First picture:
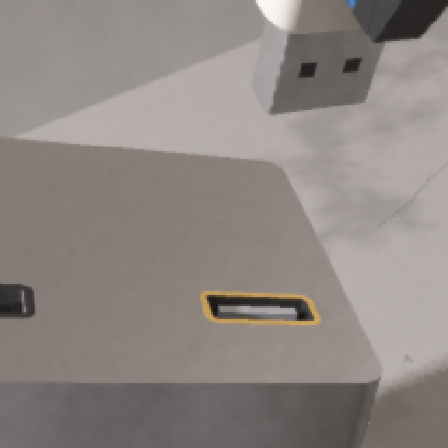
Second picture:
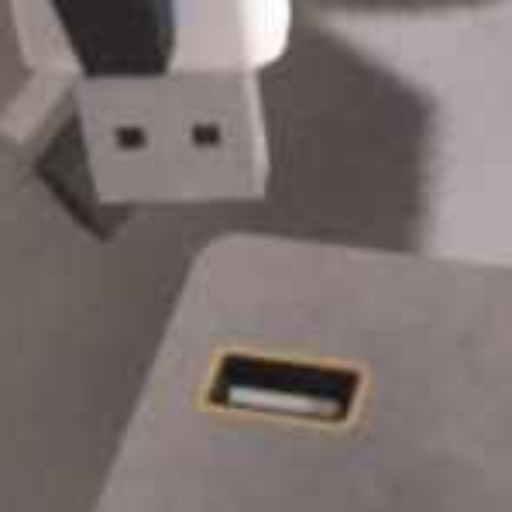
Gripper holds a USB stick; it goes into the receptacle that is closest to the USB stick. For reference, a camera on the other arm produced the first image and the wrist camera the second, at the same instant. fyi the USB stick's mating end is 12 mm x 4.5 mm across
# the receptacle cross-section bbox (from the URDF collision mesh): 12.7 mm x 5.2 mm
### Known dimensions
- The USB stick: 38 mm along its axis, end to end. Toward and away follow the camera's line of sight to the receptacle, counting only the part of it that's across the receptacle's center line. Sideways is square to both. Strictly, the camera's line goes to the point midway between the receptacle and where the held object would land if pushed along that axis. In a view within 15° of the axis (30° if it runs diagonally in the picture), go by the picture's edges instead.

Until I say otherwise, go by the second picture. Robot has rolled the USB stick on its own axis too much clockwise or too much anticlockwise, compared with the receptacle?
anticlockwise

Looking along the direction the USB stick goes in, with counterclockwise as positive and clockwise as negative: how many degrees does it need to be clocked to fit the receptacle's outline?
-16°

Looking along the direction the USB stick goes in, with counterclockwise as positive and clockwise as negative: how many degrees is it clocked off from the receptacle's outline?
16°

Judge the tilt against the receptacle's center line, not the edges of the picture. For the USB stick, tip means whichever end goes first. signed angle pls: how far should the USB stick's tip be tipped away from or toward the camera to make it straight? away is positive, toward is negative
+13°

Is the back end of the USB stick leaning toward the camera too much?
No

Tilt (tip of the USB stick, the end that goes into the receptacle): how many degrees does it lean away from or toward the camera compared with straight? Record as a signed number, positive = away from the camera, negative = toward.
-13°

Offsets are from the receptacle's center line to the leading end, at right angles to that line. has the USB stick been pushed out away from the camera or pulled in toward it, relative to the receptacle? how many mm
pushed out away from the camera, 0.7 mm

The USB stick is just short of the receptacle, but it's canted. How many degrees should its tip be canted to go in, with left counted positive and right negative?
-12°

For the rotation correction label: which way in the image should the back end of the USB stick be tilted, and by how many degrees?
Left, 12°
